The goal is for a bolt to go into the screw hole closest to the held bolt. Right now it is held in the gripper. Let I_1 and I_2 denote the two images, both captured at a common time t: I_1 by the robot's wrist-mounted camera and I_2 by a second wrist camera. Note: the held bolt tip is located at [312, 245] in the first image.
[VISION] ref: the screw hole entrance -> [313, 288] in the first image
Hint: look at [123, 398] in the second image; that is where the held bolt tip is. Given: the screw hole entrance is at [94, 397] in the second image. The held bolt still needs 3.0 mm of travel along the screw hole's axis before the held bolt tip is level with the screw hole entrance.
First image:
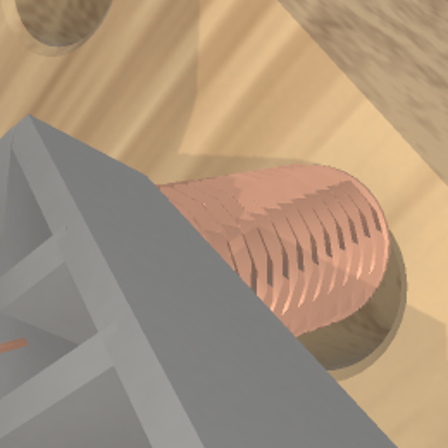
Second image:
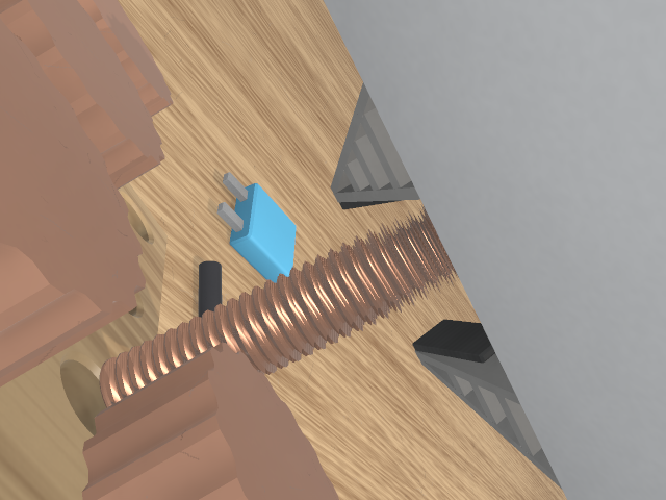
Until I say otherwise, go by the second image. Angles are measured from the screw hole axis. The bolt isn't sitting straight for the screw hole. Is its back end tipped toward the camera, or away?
Toward
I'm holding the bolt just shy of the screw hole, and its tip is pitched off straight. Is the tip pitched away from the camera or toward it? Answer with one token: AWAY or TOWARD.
AWAY
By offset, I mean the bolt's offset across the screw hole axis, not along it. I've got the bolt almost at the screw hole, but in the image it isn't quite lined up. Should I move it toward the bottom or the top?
top
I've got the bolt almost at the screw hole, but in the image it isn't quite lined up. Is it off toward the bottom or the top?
bottom
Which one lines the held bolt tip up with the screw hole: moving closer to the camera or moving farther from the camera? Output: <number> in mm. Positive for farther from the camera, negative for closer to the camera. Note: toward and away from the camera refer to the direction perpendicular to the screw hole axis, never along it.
-3.7
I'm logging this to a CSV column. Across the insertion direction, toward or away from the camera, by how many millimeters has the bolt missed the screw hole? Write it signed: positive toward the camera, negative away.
-3.7
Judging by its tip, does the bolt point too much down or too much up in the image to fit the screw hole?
up
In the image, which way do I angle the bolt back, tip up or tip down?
Tip down
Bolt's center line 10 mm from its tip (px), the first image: [260, 258]
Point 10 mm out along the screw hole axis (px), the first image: [255, 296]
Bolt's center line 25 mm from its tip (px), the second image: [240, 341]
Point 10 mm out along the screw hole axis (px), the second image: [141, 369]
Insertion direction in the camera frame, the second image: [-0.86, 0.50, 0.03]
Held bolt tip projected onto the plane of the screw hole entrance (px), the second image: [109, 406]
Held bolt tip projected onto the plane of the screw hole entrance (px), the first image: [329, 244]
